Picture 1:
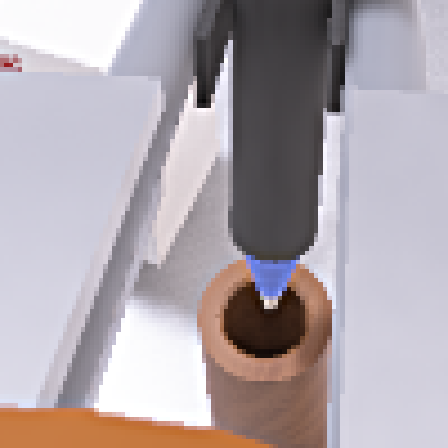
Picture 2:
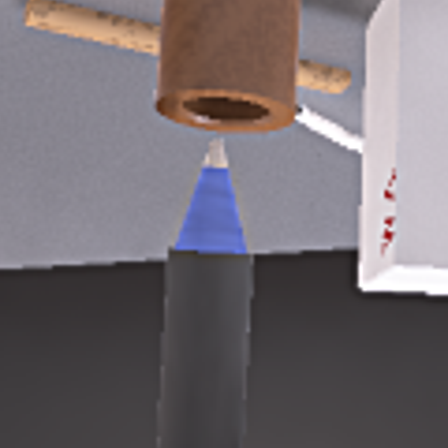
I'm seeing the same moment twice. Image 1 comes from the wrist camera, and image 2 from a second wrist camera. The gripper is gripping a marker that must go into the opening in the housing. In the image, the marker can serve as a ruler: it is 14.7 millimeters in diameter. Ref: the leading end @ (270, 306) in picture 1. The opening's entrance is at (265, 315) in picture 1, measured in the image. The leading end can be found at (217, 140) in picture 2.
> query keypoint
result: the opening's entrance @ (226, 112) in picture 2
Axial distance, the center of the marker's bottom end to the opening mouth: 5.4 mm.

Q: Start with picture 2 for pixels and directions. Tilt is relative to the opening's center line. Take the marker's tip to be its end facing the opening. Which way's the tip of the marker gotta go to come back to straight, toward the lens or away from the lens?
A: Away

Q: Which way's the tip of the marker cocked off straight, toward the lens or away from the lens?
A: Toward
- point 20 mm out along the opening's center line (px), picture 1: (262, 254)
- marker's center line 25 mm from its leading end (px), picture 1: (274, 205)
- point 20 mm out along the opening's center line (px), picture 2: (220, 223)
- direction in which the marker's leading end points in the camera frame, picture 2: [0.06, -1.00, -0.01]
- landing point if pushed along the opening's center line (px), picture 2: (218, 110)
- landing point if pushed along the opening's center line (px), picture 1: (270, 322)
